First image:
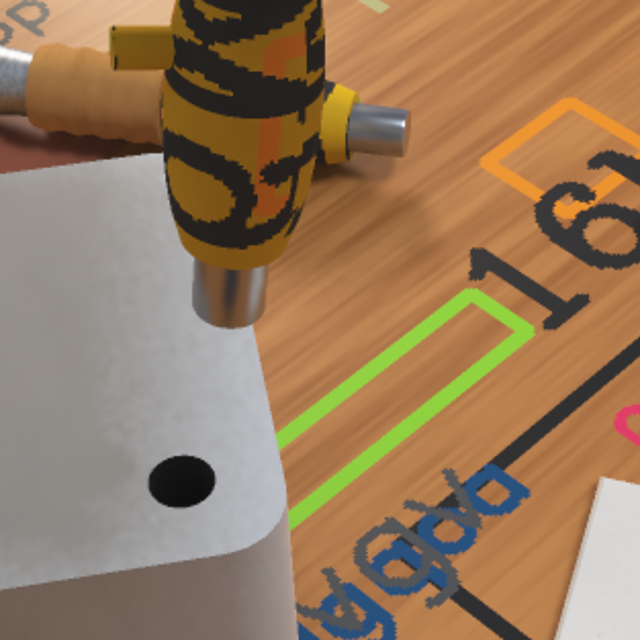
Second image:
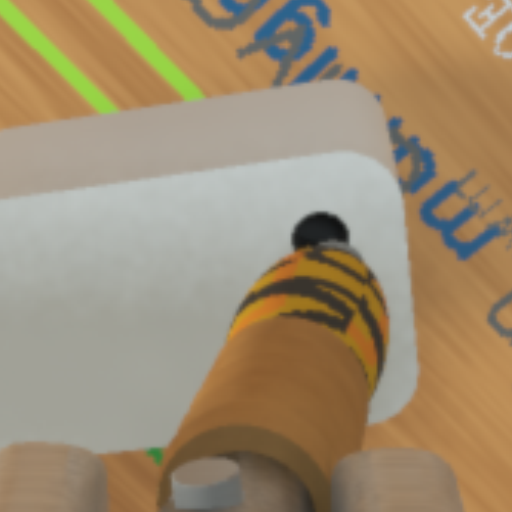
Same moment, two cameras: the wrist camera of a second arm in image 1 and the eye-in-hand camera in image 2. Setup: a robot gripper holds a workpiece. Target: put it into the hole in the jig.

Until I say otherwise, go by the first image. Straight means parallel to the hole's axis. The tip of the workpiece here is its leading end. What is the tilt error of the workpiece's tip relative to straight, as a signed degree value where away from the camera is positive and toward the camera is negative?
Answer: -7°
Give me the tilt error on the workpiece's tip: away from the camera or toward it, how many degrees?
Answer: Toward the camera, 7°
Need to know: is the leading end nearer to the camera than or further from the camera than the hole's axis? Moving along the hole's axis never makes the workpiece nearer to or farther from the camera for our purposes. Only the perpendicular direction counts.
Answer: Nearer
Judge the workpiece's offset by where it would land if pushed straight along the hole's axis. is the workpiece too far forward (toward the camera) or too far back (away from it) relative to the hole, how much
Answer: too far forward, 1 mm
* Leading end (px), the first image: [228, 306]
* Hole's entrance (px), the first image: [181, 481]
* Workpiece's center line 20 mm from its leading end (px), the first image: [241, 124]
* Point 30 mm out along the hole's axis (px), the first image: [151, 279]
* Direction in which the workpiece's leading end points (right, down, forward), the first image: [-0.11, 0.69, 0.71]
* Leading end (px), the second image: [333, 273]
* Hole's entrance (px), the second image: [320, 238]
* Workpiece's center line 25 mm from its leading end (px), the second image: [304, 353]
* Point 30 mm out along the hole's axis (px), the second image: [325, 347]
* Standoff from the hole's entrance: 27 mm
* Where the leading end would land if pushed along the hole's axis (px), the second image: [328, 185]
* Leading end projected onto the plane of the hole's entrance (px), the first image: [247, 484]
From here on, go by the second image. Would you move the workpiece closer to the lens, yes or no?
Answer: No
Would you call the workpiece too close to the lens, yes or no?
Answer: Yes
